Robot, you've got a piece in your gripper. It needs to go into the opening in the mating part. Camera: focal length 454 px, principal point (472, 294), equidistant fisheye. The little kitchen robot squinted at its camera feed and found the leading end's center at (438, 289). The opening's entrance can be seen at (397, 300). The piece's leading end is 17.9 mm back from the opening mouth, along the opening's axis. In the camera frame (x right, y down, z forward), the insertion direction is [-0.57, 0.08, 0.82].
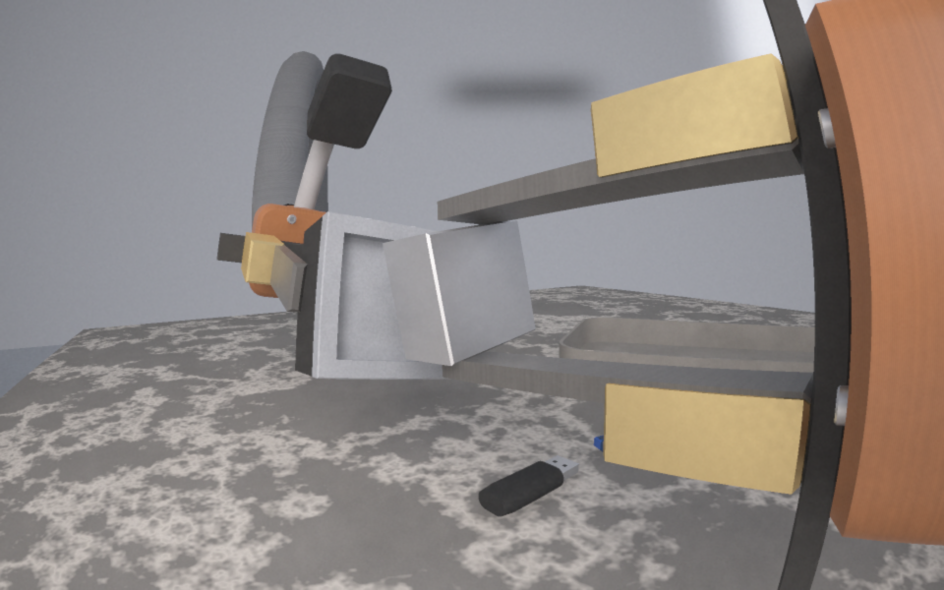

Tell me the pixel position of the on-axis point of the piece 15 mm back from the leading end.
(473, 287)

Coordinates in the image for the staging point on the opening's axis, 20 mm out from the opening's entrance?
(427, 295)

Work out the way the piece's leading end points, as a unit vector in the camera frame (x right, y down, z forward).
[-0.67, 0.02, 0.74]

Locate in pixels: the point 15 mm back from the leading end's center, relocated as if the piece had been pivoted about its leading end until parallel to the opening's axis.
(467, 284)

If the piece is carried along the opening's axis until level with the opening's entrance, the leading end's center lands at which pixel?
(410, 294)

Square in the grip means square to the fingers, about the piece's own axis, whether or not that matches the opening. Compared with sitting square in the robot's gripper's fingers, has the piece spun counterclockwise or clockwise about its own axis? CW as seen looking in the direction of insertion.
Counterclockwise

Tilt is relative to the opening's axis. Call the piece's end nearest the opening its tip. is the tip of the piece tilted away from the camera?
no

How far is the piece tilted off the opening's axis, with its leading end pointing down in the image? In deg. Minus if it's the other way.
-4

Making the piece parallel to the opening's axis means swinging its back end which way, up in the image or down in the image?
Up

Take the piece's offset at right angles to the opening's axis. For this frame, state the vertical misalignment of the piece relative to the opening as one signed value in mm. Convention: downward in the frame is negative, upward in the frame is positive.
+1.3 mm

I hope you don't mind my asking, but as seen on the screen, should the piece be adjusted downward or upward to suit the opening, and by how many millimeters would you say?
Downward, 1.3 mm

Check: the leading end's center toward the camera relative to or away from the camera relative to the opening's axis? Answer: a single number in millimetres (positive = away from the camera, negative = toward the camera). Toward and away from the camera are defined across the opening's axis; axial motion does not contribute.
5.1

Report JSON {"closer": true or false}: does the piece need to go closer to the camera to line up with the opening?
{"closer": true}

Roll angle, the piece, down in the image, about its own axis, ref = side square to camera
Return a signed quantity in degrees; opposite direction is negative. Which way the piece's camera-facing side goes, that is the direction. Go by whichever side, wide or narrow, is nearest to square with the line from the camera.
10

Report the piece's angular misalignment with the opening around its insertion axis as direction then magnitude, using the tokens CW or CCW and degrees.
CCW 18

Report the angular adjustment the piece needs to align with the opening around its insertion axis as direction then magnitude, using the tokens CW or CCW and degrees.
CW 18
